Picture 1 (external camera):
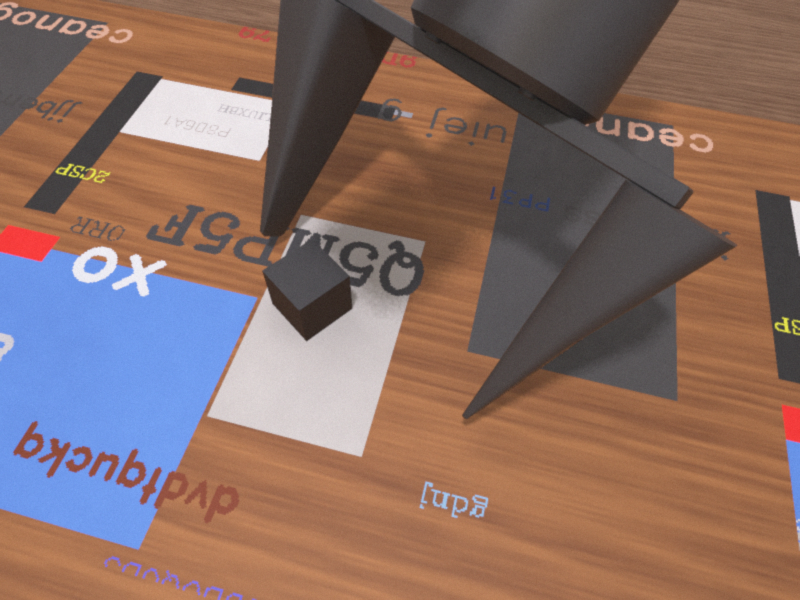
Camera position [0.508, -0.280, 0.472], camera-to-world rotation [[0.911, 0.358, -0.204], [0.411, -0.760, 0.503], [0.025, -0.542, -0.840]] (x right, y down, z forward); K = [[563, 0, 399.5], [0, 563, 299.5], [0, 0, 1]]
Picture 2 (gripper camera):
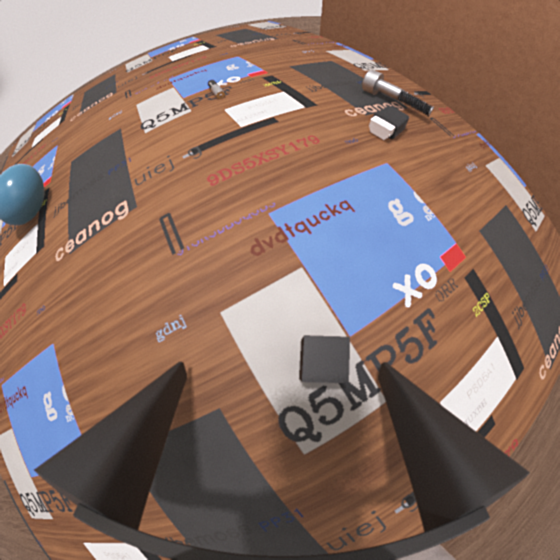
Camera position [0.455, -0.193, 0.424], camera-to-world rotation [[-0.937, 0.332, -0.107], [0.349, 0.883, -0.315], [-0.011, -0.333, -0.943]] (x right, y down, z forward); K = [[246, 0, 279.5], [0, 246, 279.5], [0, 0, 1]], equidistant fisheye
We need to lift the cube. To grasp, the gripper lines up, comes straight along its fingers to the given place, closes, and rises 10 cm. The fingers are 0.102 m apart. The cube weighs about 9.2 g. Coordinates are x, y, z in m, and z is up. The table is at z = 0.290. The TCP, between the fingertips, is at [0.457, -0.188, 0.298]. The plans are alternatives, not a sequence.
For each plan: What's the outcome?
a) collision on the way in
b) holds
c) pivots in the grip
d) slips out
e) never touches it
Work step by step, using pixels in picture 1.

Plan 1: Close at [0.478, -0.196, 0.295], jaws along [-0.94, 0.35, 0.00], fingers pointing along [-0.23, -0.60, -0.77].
Open fingertips: [312, 274] and [521, 463]
Their height above the table: 0.005 m
Way in: a finger hits the cube at [313, 243].
Answer: a

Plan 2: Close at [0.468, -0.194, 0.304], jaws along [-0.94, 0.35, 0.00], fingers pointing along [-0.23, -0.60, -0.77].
Open fingertips: [289, 248] and [498, 436]
Their height above the table: 0.014 m
Way in: clear.
The fingers overlap it by 0.010 m from their tips.
Width at the pads: 0.022 m
Once gripped, the pads press on it about 10° from head-on.
Weight: about 9.2 g
Center of mass: [309, 290]
The pads can hold that.
Answer: b

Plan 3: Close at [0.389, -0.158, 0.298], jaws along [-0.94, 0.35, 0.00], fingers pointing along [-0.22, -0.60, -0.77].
Open fingertips: [176, 140] and [328, 274]
Their height above the table: 0.008 m
Way in: a finger hits the cube at [327, 260].
Answer: a
